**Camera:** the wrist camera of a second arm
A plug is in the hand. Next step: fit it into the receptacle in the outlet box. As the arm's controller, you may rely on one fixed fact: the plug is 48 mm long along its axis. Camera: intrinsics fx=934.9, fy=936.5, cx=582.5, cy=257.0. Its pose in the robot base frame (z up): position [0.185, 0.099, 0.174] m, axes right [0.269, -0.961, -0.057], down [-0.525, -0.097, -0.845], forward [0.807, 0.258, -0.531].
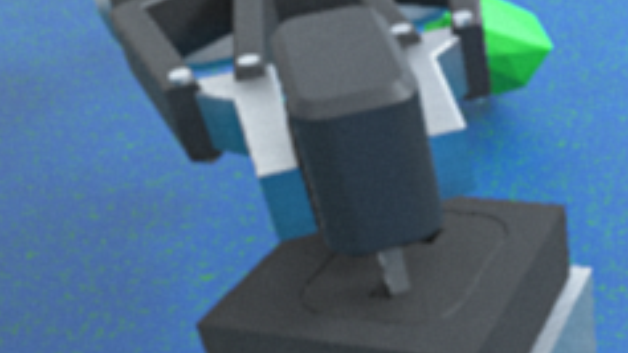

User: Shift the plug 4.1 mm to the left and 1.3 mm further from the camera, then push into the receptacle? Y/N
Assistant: No. That move goes the wrong way. Tilt the plug's top 4.2° further from the camera, pivoting on its tip. Turn it 35.8° clockwise, as seen from its top. Move the plug 4.1 mm to the right and 1.3 mm further from the camera. Then slide it straight in.
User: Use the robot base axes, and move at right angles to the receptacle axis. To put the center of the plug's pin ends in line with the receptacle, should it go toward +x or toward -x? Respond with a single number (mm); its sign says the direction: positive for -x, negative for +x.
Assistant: -3.2
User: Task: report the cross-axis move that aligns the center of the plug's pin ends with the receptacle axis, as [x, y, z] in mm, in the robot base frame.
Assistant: [3.2, -2.9, 0.0]
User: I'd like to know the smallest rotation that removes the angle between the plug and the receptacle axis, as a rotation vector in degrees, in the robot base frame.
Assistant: [-1, 5, 0]
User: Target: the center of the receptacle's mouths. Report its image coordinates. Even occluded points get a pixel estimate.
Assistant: (408, 260)
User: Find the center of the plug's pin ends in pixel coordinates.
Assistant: (388, 256)
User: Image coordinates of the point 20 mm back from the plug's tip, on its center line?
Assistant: (369, 178)
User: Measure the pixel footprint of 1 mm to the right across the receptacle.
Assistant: 4.6
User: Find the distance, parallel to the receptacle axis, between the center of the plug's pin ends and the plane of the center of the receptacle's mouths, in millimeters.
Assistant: 2.7 mm
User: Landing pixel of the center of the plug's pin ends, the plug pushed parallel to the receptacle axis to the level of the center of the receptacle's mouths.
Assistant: (390, 267)
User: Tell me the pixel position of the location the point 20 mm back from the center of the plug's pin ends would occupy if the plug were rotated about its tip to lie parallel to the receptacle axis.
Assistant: (371, 174)
